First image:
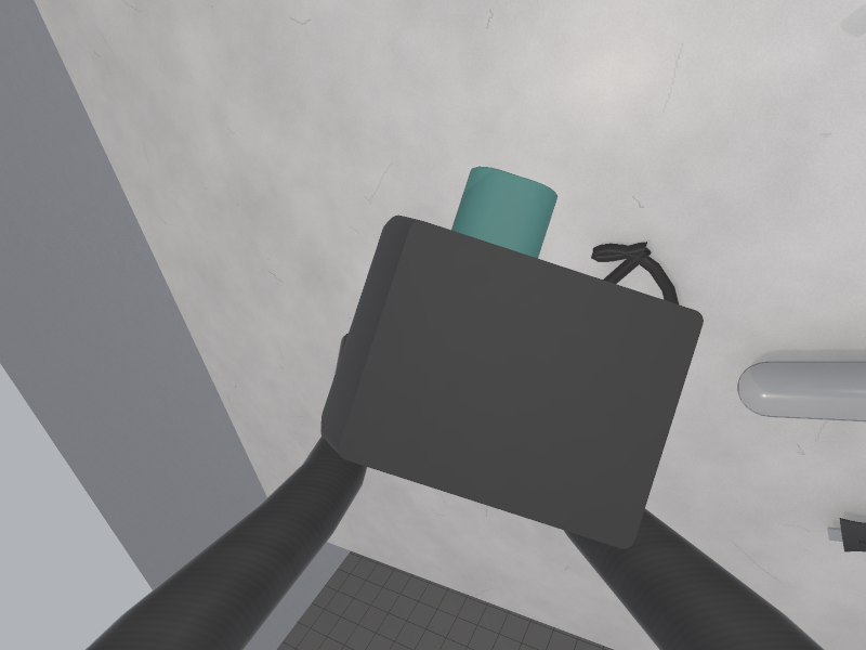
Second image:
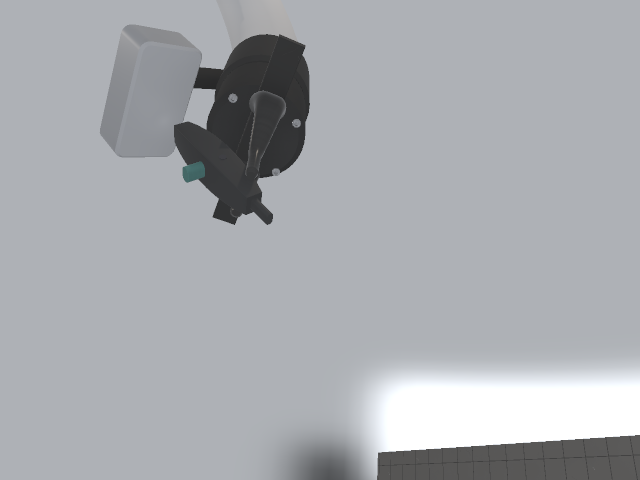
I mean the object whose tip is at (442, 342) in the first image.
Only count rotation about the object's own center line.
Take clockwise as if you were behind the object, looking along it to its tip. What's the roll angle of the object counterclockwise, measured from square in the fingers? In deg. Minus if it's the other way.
-18

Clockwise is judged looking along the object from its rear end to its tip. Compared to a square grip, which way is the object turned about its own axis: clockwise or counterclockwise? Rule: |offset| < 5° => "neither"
clockwise

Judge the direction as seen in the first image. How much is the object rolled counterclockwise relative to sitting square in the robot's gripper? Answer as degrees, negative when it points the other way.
-18

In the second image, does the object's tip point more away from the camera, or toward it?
toward

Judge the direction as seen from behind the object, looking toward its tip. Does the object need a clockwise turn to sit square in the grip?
no
